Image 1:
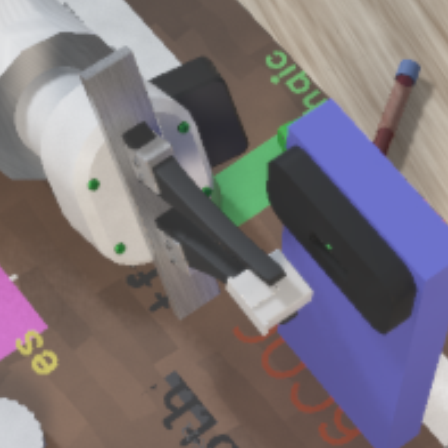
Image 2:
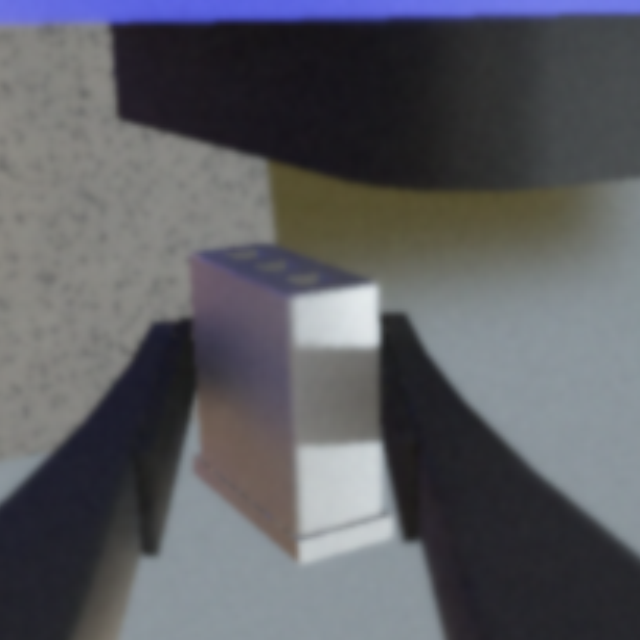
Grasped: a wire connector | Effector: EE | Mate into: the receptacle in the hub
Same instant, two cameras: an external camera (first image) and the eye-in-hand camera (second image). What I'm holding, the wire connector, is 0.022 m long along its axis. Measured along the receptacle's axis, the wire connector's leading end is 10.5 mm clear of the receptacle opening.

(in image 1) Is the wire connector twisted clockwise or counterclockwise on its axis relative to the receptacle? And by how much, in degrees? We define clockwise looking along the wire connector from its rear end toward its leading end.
clockwise, 2 deg

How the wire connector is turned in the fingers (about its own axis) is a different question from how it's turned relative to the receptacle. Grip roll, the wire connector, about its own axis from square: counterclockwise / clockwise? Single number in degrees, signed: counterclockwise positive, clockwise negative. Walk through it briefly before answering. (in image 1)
Across its leading end, its midline runs from [277, 253] to [312, 295]
Square in the fingers, that would run from [279, 260] to [311, 288]
So it's rolled about 27° clockwise
So: -27

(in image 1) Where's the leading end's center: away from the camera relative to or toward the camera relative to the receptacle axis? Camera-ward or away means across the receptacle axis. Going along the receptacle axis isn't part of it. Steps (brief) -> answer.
Image 1: leading end at [295, 274], receptacle at [328, 256]
Image 2: leading end at [277, 266], receptacle at [351, 132]
Let g be the gap along the axis, d the offset away from image 1's camera, and s the offset downward in image 1
s ≈ -1.2 mm
In image 1 it looks 13.6 mm out along the axis: 0.95 g + 0.32 d = 13.6
In image 2 it looks -6.7 mm across the axis (right is positive): -0.66 d - 0.75 s = -6.7
Solving: g = 10.4 mm, d = 11.5 mm
So: away
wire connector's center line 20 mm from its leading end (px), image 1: [250, 304]
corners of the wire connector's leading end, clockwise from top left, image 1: [278, 247], [313, 291], [312, 300], [277, 258]
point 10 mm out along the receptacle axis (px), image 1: [306, 271]
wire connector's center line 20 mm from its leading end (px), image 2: [285, 478]
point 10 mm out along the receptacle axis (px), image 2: [353, 237]
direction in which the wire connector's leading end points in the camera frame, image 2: [-0.01, -0.97, -0.25]
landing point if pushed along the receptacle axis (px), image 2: [272, 146]
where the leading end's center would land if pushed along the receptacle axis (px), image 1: [317, 258]
